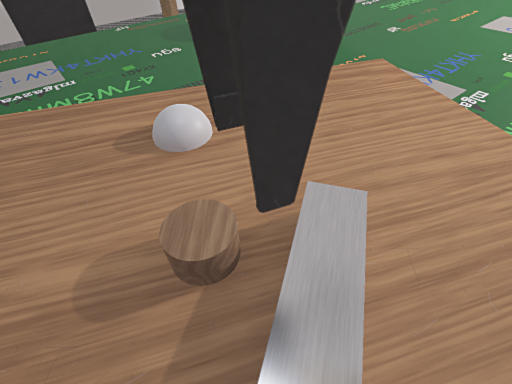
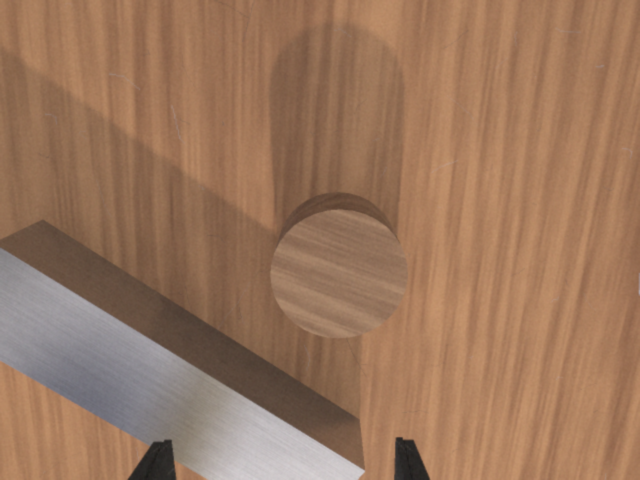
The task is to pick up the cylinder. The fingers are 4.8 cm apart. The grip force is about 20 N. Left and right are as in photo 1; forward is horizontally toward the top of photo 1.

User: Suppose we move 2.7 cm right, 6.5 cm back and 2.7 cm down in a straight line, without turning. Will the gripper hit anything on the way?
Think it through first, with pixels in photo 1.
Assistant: Path of the gripper's tip: (248, 160) to (343, 369)
Height above the table: 7.0 cm to 4.3 cm
Nothing is in the way.
Answer: No.
